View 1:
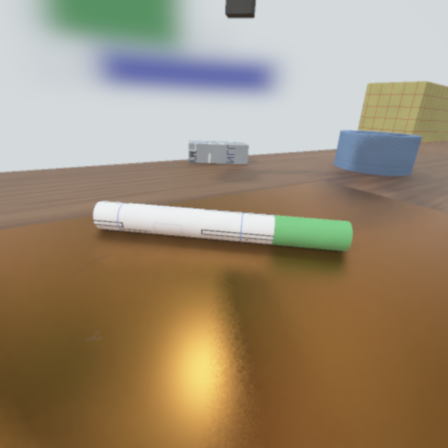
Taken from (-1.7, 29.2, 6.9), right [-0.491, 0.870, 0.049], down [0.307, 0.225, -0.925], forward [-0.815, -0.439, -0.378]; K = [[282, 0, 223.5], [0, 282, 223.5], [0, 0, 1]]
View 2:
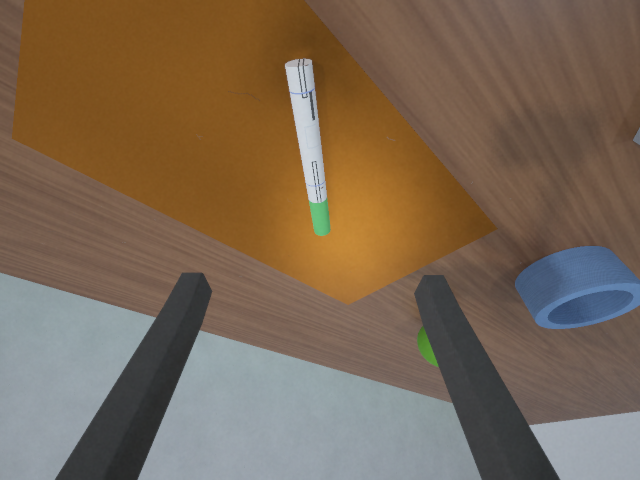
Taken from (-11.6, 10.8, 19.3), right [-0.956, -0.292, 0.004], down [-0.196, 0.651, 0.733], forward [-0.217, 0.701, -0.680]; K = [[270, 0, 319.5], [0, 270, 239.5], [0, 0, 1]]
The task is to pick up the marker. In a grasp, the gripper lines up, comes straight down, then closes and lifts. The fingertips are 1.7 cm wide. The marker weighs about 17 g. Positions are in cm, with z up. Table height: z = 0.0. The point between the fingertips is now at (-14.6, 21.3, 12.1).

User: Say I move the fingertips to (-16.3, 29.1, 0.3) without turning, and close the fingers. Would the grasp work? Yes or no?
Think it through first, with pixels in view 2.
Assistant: Open fingertips: (259, 227) and (360, 229)
Their height above the table: 0.3 cm
Way in: clear.
The fingers overlap it by 1.3 cm from their tips.
Width at the pads: 1.6 cm
Once gripped, the pads press on it head-on.
Weight: about 17 g
Center of mass: (313, 167), 6.8 cm horizontally from the middle of where it's gripped
The pads can hold that.
Answer: Yes
